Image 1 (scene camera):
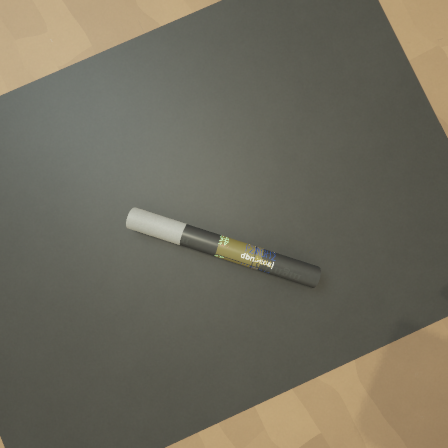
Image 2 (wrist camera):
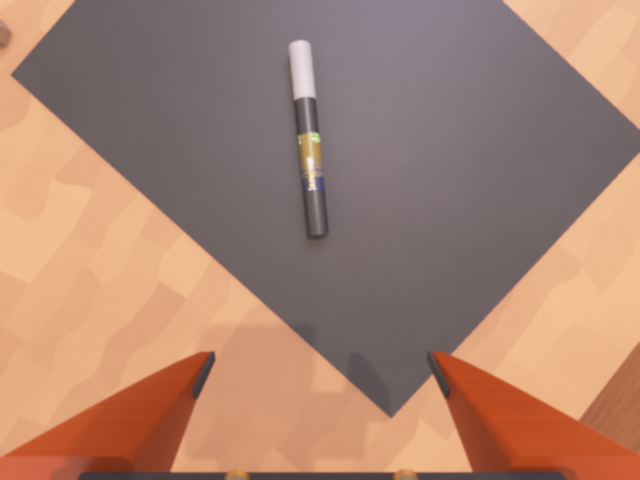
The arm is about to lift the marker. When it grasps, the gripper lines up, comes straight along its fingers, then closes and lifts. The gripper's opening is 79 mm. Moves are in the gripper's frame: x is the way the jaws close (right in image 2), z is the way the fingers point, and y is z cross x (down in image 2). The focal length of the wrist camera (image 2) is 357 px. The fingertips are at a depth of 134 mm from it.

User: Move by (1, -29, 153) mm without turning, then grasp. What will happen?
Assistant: It's held firmly, and lifts cleanly.

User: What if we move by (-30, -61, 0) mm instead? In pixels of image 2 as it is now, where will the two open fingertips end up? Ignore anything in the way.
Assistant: (108, 192) and (351, 192)

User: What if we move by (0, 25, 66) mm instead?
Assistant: (251, 324) and (390, 324)

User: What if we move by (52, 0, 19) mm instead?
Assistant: (351, 328) and (537, 328)

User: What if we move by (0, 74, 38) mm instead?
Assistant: (247, 432) and (395, 432)

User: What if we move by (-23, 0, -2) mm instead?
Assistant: (150, 359) and (365, 359)

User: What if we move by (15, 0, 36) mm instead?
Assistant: (268, 309) and (436, 309)

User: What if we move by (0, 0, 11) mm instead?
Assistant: (223, 339) and (419, 339)

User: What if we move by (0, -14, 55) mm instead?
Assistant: (243, 266) and (398, 266)
